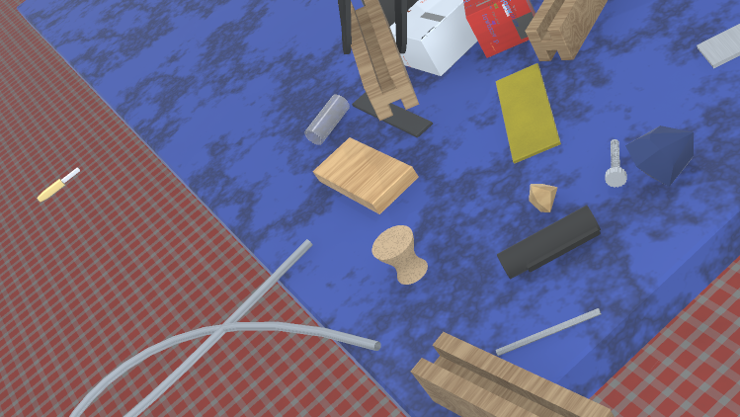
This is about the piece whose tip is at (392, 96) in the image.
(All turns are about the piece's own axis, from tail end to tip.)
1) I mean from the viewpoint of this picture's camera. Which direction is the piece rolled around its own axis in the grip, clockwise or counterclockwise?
counterclockwise
